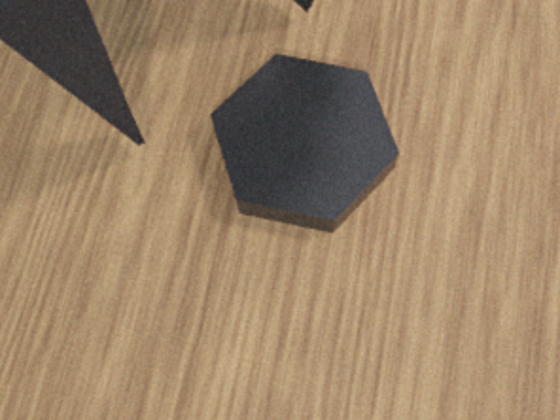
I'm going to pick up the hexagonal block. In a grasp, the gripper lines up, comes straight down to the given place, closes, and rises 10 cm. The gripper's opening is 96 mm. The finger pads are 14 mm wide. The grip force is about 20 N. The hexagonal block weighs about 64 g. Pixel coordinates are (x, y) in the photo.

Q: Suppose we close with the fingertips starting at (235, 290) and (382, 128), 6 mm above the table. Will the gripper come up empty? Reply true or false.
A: true
